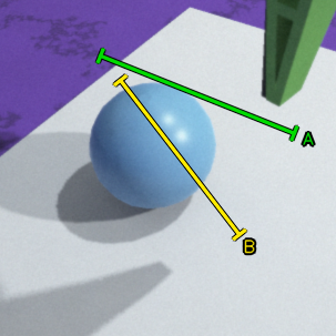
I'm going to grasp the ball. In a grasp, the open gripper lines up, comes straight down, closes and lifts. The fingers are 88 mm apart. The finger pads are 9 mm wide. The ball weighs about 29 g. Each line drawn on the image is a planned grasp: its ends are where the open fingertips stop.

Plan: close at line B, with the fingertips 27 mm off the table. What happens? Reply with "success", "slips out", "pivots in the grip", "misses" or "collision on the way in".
success
